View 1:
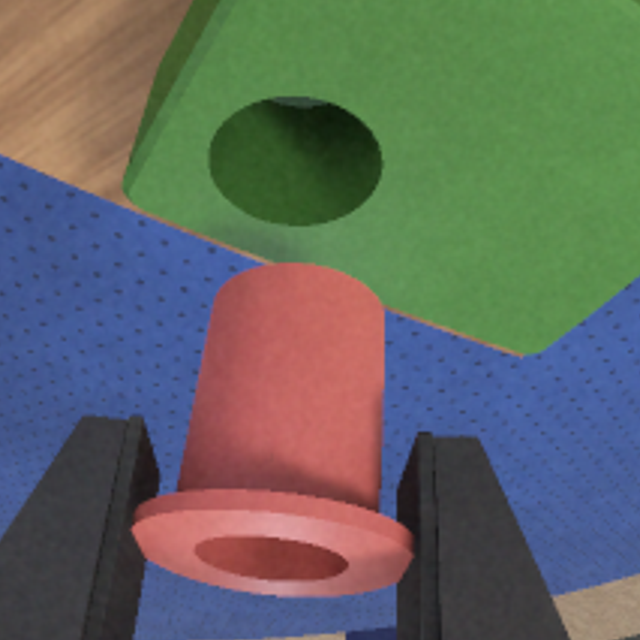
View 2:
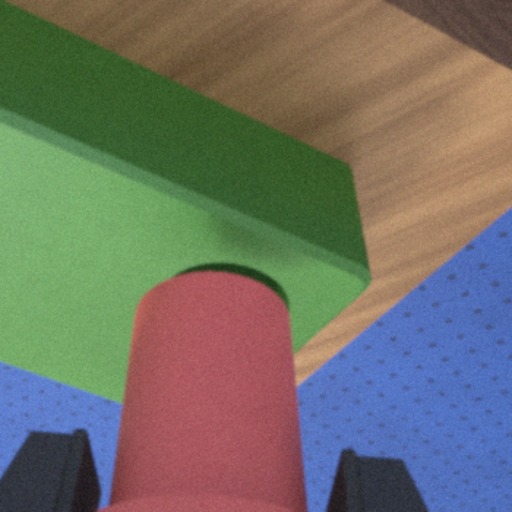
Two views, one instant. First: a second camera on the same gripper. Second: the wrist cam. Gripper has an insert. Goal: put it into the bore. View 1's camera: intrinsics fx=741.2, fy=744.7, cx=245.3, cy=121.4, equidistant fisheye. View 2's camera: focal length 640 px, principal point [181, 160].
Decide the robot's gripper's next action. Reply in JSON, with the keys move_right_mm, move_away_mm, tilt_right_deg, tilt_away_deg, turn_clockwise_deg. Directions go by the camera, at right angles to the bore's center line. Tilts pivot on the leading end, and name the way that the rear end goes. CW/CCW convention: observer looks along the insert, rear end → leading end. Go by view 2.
{"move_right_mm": 1.7, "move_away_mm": 13.2, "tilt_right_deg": -2, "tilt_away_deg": 0, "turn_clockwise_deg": 0}
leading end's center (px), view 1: [298, 318]
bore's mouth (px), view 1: [295, 166]
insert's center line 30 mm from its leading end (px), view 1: [272, 549]
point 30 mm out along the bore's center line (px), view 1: [280, 375]
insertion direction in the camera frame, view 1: [0.09, -0.63, 0.77]
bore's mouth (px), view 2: [224, 306]
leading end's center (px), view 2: [212, 323]
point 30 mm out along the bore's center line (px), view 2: [214, 490]
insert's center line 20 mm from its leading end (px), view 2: [208, 467]
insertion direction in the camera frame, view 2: [0.09, -0.63, 0.77]
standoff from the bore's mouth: 13 mm
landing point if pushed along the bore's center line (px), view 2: [216, 252]
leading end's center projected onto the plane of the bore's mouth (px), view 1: [302, 238]
